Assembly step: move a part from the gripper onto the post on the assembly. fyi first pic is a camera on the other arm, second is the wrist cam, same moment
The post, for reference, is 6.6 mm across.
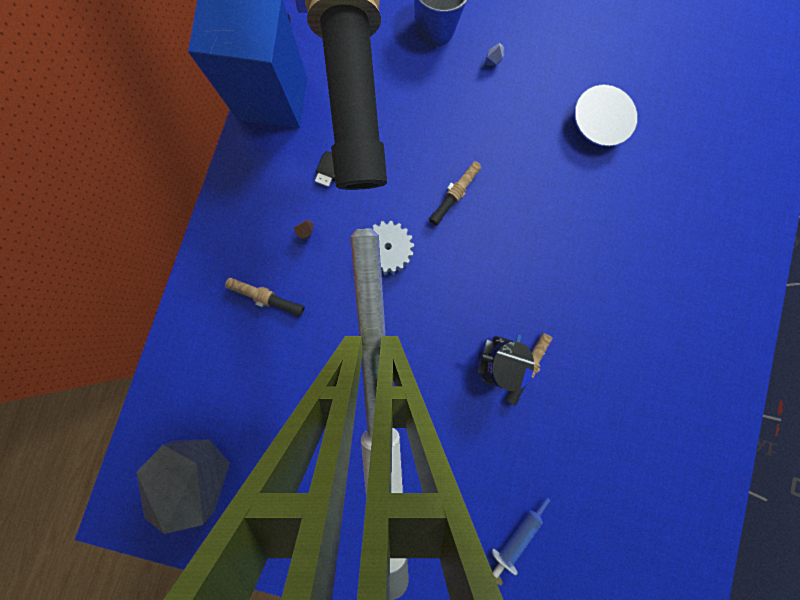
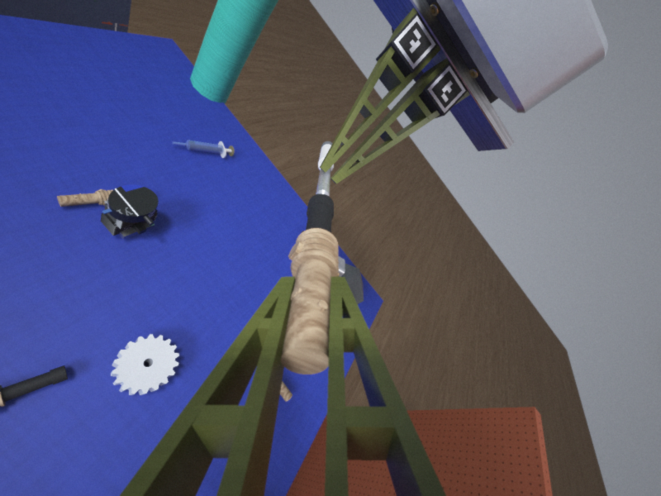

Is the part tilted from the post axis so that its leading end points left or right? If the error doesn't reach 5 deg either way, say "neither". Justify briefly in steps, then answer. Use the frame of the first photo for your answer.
Leading end at (361, 185)
30 mm back along its center line: (345, 30)
If it were straight, that would be at (349, 27)
The difference has a component of 4.4 px left
At about 5.02 px/mm, that's 4.4 / 5.02 = 0.9 mm
Its tail end leans asin(0.9 / 30) = 2° that way, so its leading end points right
So: neither
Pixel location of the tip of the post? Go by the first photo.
(364, 228)
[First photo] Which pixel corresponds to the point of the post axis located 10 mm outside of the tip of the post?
(360, 182)
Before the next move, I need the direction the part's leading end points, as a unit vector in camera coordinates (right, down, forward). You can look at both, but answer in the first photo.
[0.09, 0.98, 0.20]
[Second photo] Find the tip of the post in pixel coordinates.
(322, 197)
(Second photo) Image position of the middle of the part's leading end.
(321, 205)
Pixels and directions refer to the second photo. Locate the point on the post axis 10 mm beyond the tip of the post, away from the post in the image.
(321, 206)
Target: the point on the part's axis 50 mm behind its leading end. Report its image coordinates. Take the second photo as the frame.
(313, 283)
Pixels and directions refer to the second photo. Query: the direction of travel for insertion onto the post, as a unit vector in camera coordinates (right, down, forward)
[0.02, -0.54, 0.84]
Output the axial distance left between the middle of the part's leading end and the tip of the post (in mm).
9.3 mm
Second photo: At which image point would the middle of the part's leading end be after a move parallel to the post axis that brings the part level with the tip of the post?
(322, 197)
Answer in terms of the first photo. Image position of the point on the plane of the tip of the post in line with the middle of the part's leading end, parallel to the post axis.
(365, 228)
